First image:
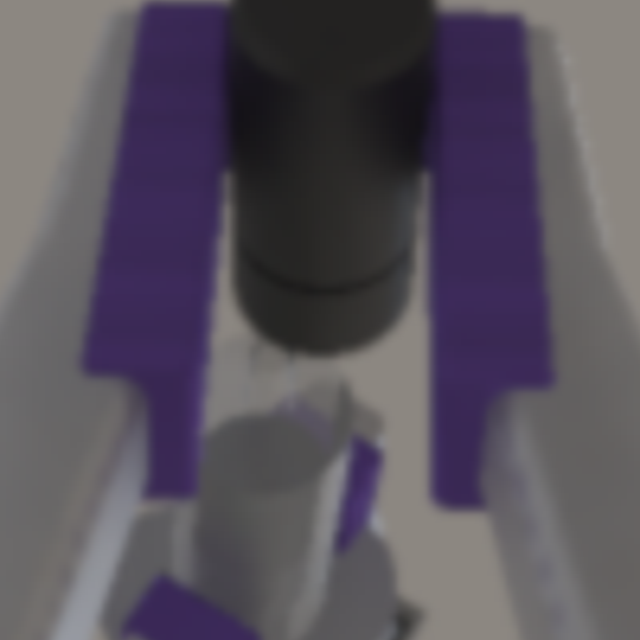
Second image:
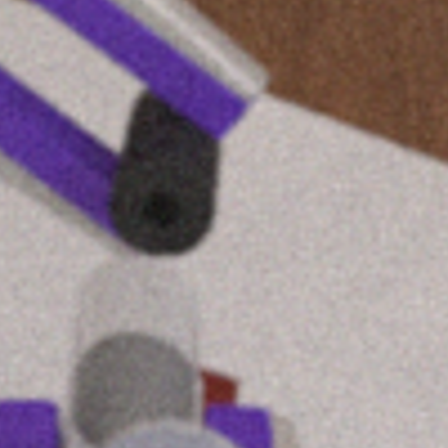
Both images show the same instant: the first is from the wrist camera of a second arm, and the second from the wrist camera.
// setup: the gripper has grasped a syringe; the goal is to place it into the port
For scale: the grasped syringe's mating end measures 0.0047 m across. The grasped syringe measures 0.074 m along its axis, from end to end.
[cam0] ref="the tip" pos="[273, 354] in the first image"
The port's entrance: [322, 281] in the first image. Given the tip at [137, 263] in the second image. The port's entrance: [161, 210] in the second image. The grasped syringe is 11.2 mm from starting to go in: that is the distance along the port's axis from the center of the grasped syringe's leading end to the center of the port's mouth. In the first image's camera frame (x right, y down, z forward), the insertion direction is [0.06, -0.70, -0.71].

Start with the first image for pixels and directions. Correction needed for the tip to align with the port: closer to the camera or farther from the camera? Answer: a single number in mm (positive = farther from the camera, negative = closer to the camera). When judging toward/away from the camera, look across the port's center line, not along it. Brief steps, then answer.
The first image: tip at [273, 354], port at [322, 281]
The second image: tip at [137, 263], port at [161, 210]
Let g be the gap along the axis, d the offset away from the first image's camera, and s the offset to the right in the first image
s ≈ -4.2 mm
In the first image it looks 6.6 mm out along the axis: 0.55 g - 0.83 d - 0.02 s = 6.6
In the second image it looks 7.9 mm out along the axis: 0.4 g + 0.39 d - 0.83 s = 7.9
Solving: g = 11.4 mm, d = -0.3 mm
Final answer: 0.3

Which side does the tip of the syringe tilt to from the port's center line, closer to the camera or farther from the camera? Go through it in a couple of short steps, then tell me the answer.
Tip at [273, 354]
50 mm back along its center line: [250, 560]
If it were straight, that would be at [269, 607]
The difference has a component of 45.4 px farther from the camera
At about 8.79 px/mm, that's 45.4 / 8.79 = 5.2 mm
Its back end leans asin(5.2 / 50) = 6° that way, so its tip points closer to the camera
Final answer: closer
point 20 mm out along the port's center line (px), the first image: [317, 402]
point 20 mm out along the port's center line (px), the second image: [151, 269]
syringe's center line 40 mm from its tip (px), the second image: [131, 437]
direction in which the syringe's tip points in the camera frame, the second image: [-0.03, -0.54, 0.84]
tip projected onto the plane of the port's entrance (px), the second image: [143, 230]
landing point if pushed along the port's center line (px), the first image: [273, 284]
